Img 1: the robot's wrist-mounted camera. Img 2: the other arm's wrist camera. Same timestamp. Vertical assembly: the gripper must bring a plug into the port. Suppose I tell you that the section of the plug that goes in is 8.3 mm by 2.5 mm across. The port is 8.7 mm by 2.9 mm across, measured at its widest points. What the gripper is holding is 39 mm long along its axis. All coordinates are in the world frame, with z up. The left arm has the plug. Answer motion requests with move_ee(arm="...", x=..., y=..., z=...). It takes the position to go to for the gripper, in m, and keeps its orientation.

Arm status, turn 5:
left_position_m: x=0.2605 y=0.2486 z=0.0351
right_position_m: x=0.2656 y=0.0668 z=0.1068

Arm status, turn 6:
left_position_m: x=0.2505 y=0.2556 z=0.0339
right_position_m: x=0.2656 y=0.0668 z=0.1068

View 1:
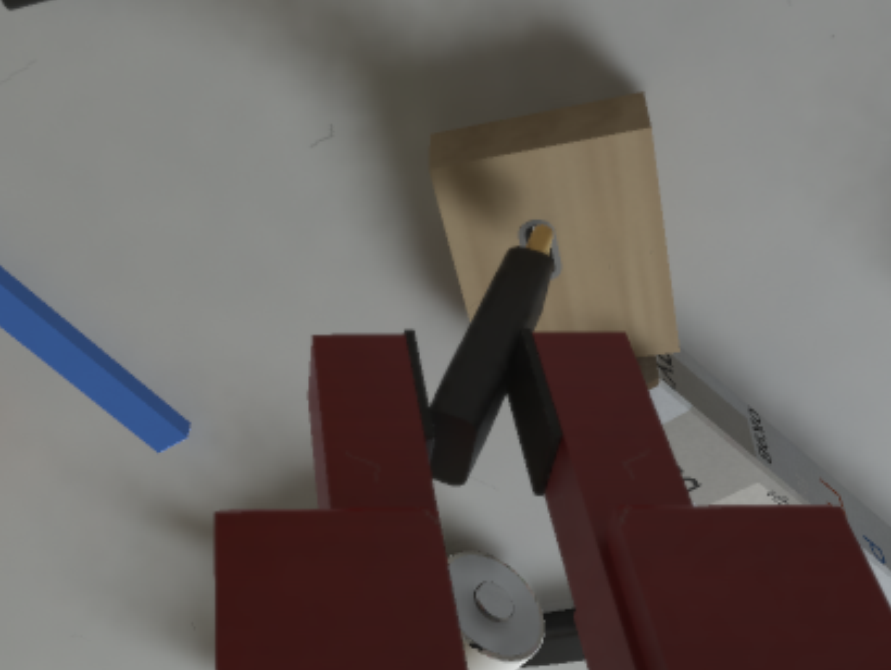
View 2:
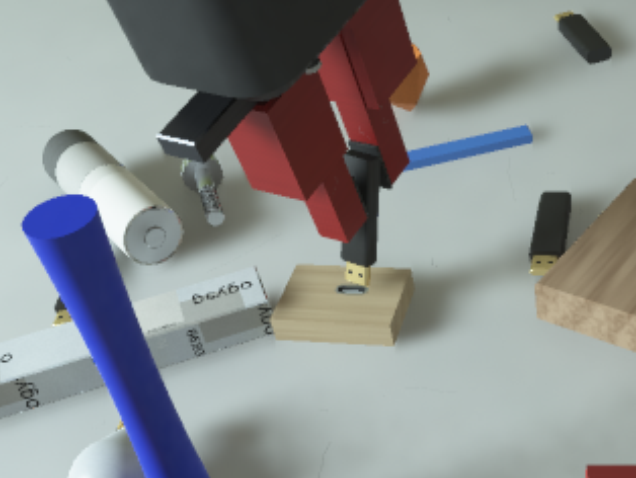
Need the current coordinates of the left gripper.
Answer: x=0.2505 y=0.2556 z=0.0339

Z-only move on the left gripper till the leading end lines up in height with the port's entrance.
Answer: move_ee(arm="left", x=0.2505, y=0.2556, z=0.0309)

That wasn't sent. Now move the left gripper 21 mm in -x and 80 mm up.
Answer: move_ee(arm="left", x=0.2295, y=0.2556, z=0.1139)

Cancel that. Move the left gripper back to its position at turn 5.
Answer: move_ee(arm="left", x=0.2605, y=0.2486, z=0.0351)
